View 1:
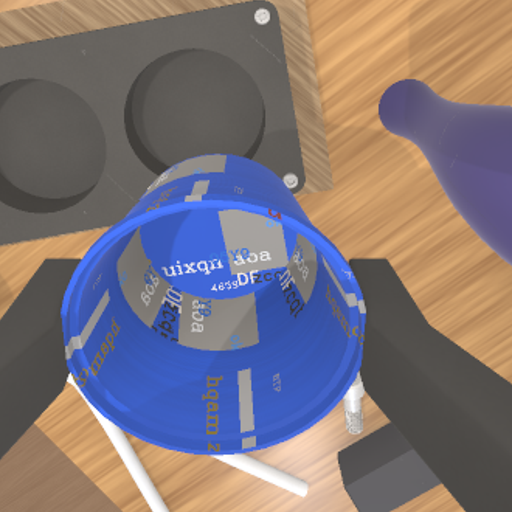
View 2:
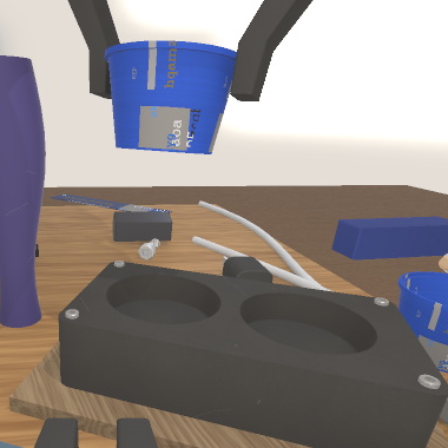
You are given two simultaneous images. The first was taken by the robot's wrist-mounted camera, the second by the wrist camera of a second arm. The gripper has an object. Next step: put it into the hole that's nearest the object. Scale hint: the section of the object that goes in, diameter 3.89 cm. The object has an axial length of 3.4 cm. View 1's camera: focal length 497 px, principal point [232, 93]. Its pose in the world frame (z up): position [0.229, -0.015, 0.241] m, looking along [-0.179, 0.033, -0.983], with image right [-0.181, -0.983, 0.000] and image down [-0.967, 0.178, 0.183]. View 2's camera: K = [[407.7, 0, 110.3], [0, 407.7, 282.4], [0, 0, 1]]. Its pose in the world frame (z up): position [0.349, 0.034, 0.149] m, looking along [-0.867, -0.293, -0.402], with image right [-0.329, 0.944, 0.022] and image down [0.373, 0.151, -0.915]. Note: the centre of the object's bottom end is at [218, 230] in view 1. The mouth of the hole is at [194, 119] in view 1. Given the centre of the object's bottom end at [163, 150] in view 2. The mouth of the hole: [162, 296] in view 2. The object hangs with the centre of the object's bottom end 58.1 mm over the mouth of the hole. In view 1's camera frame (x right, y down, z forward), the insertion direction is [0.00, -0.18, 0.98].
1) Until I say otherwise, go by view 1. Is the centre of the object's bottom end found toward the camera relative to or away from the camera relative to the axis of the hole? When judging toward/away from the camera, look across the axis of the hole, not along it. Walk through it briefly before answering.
View 1: leading end at [218, 230], hole at [194, 119]
View 2: leading end at [163, 150], hole at [162, 296]
Let g be the gap along the axis, d the offset away from view 1's camera, and s the offset to the right in view 1
s ≈ 11.9 mm
In view 1 it looks 23.2 mm out along the axis: 0.25 g + 0.96 d - 0.14 s = 23.2
In view 2 it looks 59.2 mm out along the axis: 0.91 g + 0.36 d + 0.22 s = 59.2
Solving: g = 57.9 mm, d = 10.8 mm
Answer: Away

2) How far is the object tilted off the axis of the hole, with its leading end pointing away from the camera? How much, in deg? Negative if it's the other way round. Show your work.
Leading end at [218, 230]
30 mm back along its center line: [214, 321]
If it were straight, that would be at [214, 307]
The difference has a component of 14.1 px away from the camera
At about 5.11 px/mm, that's 14.1 / 5.11 = 2.8 mm
Its back end leans asin(2.8 / 30) = 5° that way, so its leading end points toward the camera
Answer: -5

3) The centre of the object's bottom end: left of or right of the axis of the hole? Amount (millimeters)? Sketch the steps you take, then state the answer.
Leading end at [218, 230], hole at [194, 119]
Gap along the axis ≈ 58.1 mm
Pushed straight in, it lands at [223, 154]
Its miss has a component of 34.3 px right
Scale that way ≈ 2.87 px/mm
Offset = 34.3 / 2.87 = 12.0 mm
Answer: 12.0 mm right
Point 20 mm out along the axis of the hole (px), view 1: [189, 134]
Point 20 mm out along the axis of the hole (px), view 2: [166, 252]
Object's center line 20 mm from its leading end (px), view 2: [168, 97]
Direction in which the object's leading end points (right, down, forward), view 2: [-0.07, 0.94, 0.32]
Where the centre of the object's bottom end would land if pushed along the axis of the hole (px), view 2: [154, 281]

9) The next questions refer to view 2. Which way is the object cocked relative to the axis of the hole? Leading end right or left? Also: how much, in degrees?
2° left

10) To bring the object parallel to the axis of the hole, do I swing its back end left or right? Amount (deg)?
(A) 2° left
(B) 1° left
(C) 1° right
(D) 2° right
A
